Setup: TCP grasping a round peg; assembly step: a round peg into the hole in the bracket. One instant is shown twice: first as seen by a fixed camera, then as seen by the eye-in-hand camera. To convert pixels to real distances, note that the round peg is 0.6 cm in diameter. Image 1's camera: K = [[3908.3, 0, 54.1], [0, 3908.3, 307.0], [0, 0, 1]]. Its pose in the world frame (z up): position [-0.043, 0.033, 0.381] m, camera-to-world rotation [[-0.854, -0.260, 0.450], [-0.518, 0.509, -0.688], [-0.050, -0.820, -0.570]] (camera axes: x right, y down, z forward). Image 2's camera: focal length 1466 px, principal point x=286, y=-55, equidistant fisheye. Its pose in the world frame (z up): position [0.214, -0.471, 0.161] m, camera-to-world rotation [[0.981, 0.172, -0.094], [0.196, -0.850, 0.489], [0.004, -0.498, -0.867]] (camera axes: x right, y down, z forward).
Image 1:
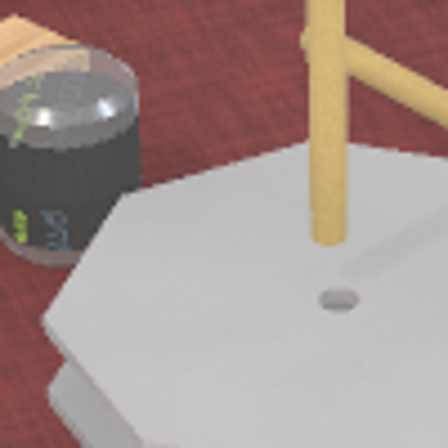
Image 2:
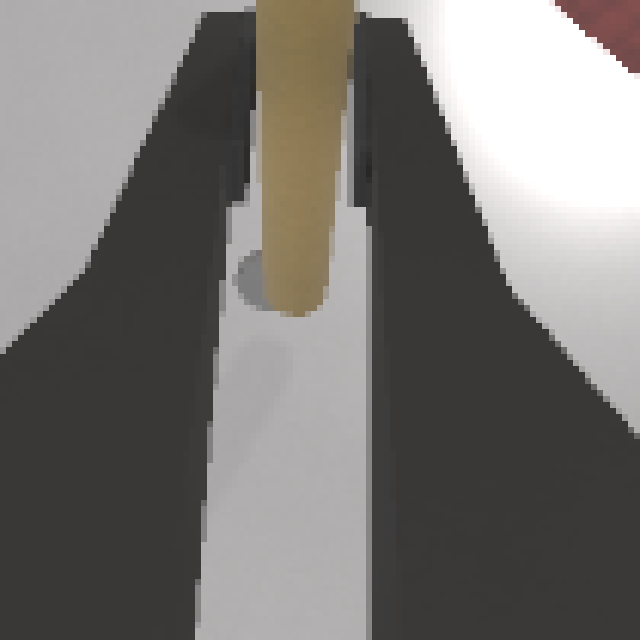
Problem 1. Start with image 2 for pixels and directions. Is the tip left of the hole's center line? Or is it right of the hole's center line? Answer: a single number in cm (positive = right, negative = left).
0.27
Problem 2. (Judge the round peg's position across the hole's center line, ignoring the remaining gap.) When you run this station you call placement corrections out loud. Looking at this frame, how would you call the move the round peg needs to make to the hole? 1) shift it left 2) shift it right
1
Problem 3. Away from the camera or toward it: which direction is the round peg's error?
Toward the camera.
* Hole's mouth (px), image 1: x=338, y=299
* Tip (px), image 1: x=329, y=235
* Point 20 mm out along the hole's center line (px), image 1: x=337, y=197
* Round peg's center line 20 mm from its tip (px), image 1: x=327, y=131
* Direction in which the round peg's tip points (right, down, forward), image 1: [0.05, 0.82, 0.57]
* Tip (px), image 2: x=295, y=286
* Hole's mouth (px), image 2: x=268, y=279
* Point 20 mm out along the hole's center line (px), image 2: x=267, y=214
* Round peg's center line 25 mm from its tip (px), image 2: x=299, y=196
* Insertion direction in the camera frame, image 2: [0.00, 0.50, 0.87]
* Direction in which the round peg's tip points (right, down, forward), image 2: [0.00, 0.50, 0.87]
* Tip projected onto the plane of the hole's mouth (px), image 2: x=294, y=313
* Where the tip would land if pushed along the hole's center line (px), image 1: x=329, y=285
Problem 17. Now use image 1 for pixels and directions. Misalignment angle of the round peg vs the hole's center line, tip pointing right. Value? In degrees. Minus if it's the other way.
0
